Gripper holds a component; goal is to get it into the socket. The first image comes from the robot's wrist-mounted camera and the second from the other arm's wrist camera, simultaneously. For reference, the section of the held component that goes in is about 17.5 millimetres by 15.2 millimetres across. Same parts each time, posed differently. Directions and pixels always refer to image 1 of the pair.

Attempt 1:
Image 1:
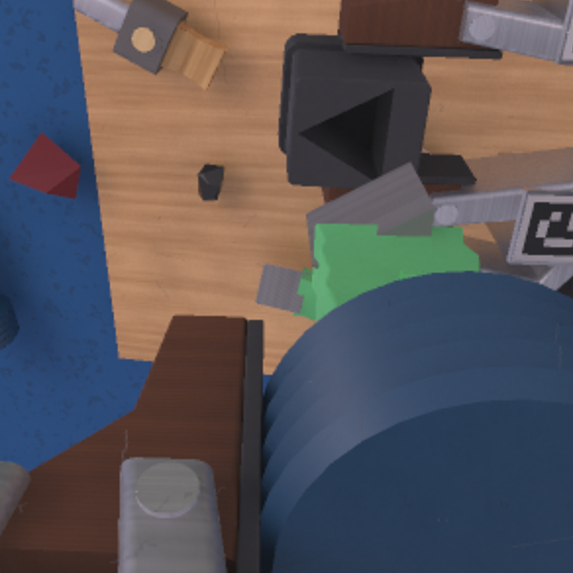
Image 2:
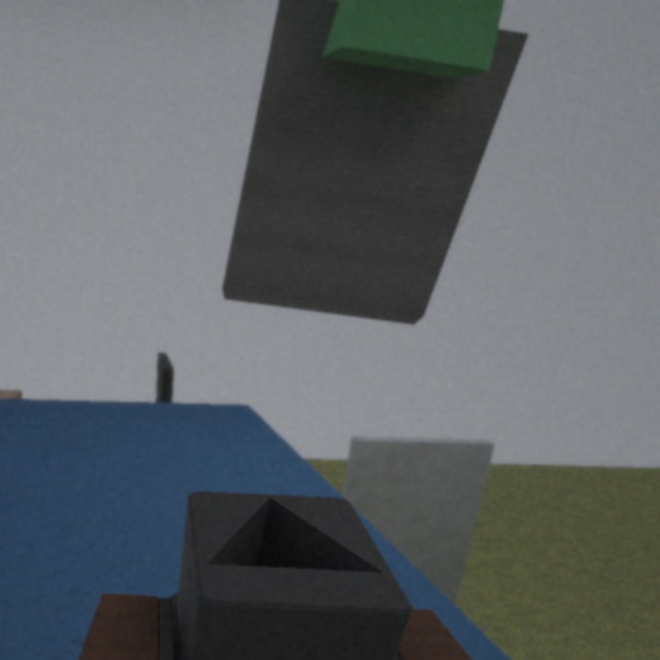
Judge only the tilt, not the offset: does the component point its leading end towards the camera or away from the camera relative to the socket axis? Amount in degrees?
5 deg away

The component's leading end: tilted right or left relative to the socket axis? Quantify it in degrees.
2 deg left
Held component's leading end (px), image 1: (371, 213)

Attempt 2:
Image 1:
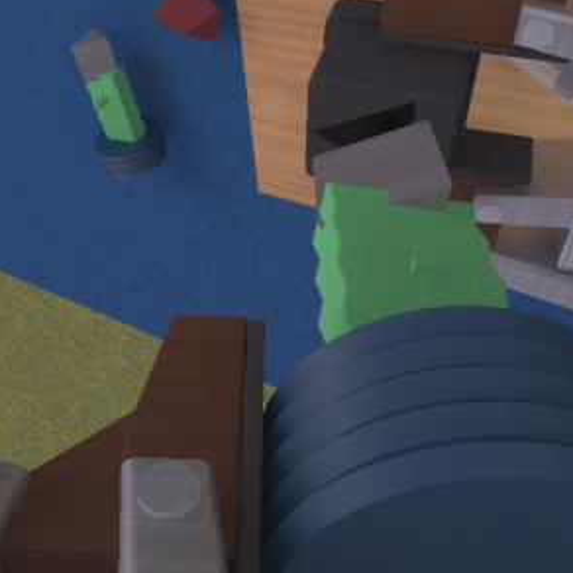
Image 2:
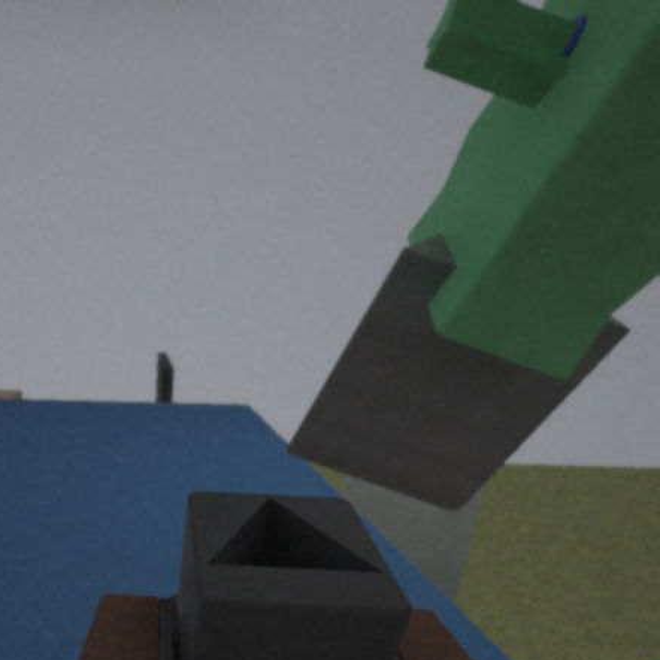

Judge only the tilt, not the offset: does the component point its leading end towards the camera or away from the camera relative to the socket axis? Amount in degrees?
16 deg away

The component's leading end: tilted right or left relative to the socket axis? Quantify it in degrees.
14 deg left
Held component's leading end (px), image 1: (378, 165)
